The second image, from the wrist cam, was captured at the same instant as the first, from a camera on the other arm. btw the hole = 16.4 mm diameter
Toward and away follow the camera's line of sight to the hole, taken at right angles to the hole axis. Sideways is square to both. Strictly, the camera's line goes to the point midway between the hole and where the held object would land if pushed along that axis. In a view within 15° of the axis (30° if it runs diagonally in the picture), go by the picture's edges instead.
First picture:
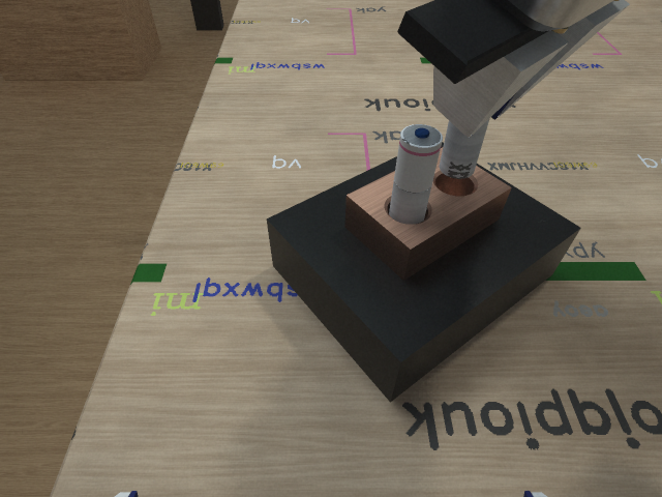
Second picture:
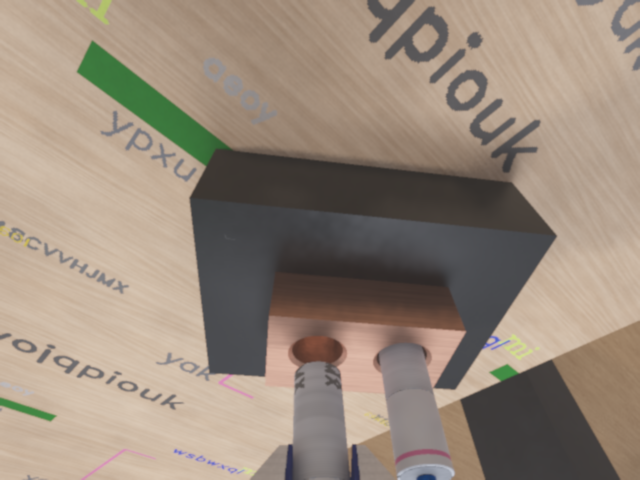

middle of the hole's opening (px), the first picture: (455, 181)
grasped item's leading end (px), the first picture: (456, 168)
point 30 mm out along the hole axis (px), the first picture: (473, 118)
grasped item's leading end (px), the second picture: (317, 374)
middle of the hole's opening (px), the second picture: (317, 354)
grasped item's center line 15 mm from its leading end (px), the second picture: (319, 424)
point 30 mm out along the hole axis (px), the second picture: (316, 456)
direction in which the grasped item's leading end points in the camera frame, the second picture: [-0.04, -0.61, 0.79]
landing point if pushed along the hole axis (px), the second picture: (317, 356)
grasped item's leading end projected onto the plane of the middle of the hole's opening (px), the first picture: (453, 180)
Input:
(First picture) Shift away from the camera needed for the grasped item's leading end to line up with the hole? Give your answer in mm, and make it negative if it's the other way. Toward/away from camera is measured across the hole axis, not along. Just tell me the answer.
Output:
-0.4
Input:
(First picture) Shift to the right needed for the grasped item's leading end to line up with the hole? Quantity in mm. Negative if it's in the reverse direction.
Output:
+0.9
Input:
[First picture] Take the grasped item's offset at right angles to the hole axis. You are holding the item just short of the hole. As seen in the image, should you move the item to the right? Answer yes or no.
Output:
Yes
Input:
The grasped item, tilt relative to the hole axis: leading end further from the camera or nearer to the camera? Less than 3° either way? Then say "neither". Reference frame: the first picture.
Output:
neither
